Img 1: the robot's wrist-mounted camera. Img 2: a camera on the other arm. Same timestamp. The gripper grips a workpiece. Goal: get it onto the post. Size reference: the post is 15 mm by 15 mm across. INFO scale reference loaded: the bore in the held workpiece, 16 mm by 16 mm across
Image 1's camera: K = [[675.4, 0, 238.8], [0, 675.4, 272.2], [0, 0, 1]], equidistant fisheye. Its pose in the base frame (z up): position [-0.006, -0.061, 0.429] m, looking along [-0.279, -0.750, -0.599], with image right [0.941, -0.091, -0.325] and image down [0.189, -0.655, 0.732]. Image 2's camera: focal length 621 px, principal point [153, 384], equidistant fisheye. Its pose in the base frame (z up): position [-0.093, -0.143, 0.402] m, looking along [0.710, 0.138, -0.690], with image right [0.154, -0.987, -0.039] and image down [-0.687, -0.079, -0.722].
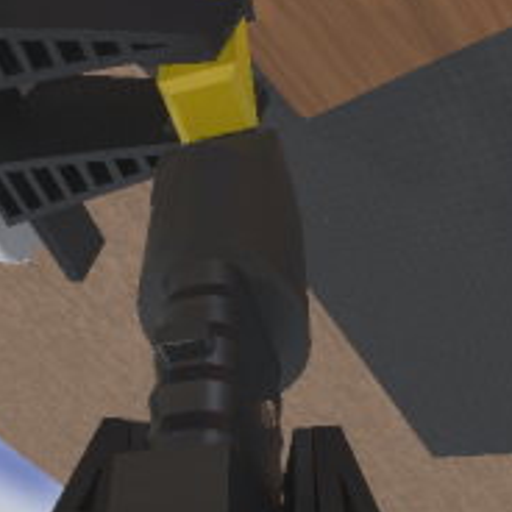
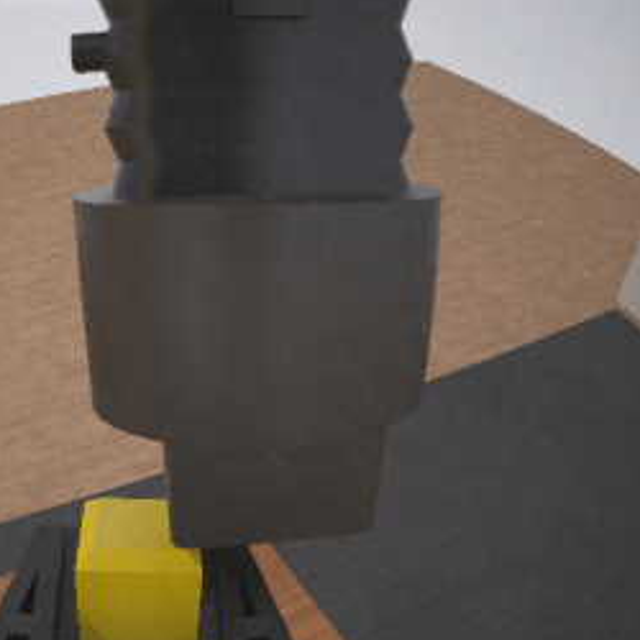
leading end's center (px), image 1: [232, 187]
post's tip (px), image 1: [208, 110]
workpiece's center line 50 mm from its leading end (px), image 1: [223, 409]
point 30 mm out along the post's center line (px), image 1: [211, 225]
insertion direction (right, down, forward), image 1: [-0.05, -0.75, 0.66]
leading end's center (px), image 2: [259, 485]
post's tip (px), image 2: [139, 522]
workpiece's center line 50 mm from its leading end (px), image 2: [258, 48]
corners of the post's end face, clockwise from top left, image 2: [98, 498], [180, 499], [185, 548], [92, 547]
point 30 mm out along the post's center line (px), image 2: [142, 286]
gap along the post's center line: 5.5 mm
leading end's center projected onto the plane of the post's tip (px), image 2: [254, 521]
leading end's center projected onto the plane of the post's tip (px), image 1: [230, 169]
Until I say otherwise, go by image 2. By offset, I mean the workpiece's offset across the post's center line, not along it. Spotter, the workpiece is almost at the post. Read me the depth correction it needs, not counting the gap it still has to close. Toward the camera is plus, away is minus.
+1.8 mm
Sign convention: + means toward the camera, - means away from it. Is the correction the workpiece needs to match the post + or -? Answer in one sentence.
The correction is +.
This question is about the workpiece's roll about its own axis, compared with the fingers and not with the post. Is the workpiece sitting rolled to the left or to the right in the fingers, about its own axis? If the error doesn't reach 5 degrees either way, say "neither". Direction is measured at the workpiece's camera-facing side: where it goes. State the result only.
right
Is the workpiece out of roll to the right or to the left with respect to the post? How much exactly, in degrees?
right, 1 degree
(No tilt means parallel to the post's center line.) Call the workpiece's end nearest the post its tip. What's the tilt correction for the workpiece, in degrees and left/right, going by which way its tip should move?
4° left
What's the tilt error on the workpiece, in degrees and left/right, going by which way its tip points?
4° right
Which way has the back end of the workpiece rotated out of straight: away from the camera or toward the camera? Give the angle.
Toward the camera, 3°
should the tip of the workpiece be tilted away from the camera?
no
